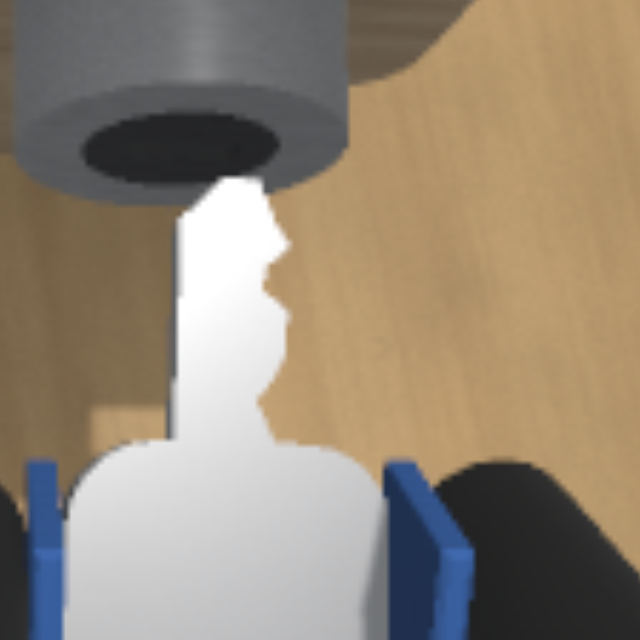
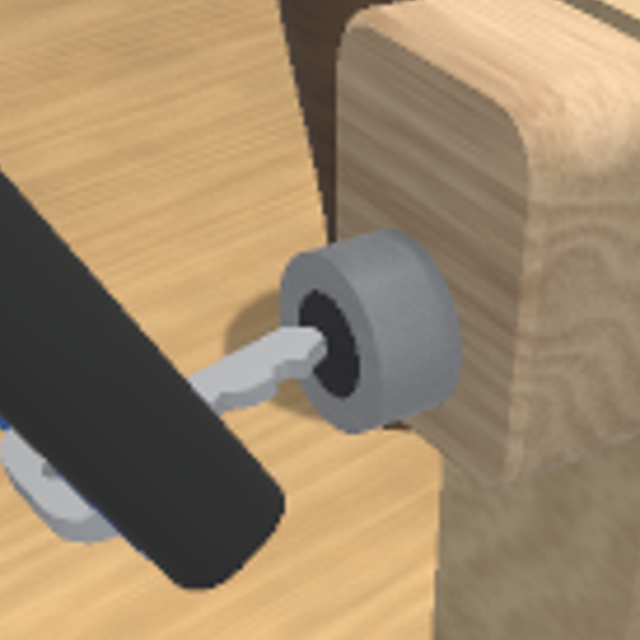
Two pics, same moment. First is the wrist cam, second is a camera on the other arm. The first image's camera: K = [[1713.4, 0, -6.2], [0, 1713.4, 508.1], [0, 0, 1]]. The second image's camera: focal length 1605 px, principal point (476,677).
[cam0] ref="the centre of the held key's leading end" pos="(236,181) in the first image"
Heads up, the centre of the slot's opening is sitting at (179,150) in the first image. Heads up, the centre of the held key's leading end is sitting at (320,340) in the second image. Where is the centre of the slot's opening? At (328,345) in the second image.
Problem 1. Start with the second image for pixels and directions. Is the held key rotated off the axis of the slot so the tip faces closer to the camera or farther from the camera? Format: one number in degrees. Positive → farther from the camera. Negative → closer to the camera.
-7

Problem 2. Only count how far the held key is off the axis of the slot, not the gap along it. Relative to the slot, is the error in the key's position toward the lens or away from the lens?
Toward the lens

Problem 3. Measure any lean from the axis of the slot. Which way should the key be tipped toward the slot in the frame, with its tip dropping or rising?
dropping
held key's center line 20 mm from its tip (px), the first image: (226,460)
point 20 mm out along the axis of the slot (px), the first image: (184,415)
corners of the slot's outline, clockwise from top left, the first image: (125,139), (243,145), (232,160), (117,155)
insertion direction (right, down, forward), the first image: [0.00, -0.99, 0.17]
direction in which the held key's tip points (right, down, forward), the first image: [0.03, -1.00, -0.04]
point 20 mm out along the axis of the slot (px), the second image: (195,388)
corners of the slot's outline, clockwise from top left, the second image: (310,320), (347,350), (347,370), (310,340)
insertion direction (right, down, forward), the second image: [0.79, -0.37, 0.48]
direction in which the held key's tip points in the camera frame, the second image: [0.79, -0.51, 0.33]
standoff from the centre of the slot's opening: 4 mm
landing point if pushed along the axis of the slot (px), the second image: (342,332)
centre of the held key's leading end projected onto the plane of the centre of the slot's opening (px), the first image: (235,134)

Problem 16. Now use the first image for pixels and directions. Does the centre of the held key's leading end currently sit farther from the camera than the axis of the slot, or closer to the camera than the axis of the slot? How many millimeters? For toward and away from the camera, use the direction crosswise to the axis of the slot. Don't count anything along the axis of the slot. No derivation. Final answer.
3 mm closer
